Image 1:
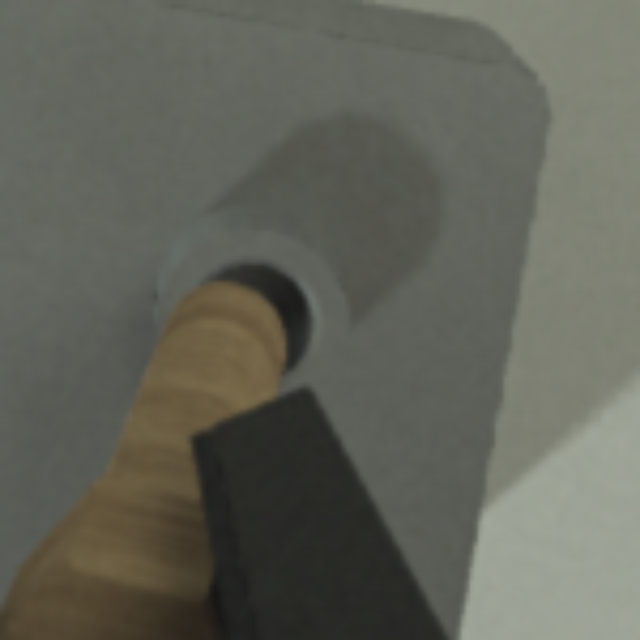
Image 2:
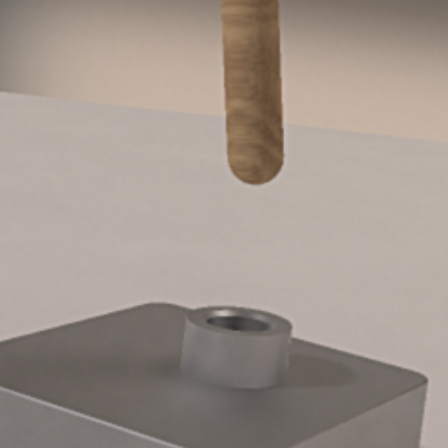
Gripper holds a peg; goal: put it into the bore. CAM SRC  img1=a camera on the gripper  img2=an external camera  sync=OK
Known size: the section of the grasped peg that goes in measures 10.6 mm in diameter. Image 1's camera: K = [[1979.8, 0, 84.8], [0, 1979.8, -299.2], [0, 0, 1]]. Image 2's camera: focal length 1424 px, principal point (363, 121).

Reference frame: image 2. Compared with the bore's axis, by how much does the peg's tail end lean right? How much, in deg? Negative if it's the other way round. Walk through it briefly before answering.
Tip at (256, 184)
30 mm back along its center line: (250, 23)
If it were straight, that would be at (275, 24)
The difference has a component of 24.9 px left
At about 5.44 px/mm, that's 24.9 / 5.44 = 4.6 mm
Its tail end leans asin(4.6 / 30) = 9° that way, so its tip points right
Answer: -9
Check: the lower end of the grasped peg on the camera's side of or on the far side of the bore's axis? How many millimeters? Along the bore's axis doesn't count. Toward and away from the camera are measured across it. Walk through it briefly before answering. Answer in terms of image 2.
Image 2: tip at (256, 184), bore at (239, 320)
Image 1: tip at (230, 323), bore at (253, 326)
Let g be the gap along the axis, d the offset away from image 2's camera, and s the offset to the right in image 2
s ≈ 0.2 mm
In image 2 it looks 25.4 mm out along the axis: 0.96 g + 0.26 d = 25.4
In image 1 it looks -0.4 mm out along the axis: 0.32 g - 0.92 d - 0.23 s = -0.4
Solving: g = 24.1 mm, d = 8.8 mm
Answer: 8.8 mm to the far side
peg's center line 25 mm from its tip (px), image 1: (193, 445)
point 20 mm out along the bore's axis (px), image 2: (252, 213)
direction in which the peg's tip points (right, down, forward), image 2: [0.03, 0.99, 0.12]
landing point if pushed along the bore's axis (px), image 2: (242, 308)
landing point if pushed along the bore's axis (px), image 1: (222, 245)
